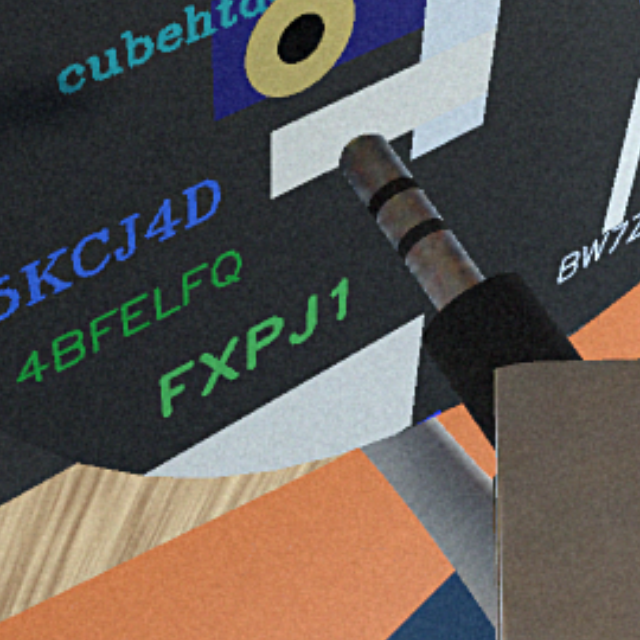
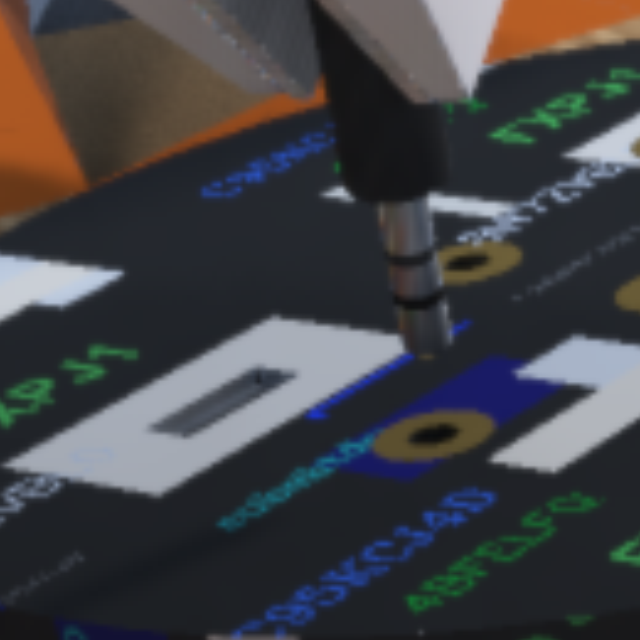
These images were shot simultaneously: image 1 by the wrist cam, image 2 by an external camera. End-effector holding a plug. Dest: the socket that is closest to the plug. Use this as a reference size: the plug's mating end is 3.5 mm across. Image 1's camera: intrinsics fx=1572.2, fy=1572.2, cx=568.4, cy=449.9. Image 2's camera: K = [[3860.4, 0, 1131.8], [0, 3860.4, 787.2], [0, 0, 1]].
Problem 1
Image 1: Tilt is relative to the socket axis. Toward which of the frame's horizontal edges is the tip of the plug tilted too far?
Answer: Toward the top edge

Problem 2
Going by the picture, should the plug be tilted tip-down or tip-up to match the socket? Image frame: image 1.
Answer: tip-down

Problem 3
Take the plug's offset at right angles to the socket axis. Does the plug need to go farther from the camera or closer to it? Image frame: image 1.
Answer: Closer to the camera, by 1 mm.

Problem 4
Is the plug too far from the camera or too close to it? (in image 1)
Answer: Too far from the camera, by 1 mm.

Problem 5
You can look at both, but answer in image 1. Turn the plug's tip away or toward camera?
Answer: away

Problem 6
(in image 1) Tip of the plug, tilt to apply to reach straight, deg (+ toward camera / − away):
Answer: -3°

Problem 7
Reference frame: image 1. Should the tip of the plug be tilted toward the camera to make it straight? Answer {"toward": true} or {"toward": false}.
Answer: {"toward": false}

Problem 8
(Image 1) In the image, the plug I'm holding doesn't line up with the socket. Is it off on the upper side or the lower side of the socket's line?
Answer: lower

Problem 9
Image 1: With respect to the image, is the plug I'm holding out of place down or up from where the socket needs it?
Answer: down

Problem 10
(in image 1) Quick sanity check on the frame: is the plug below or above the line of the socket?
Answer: Below
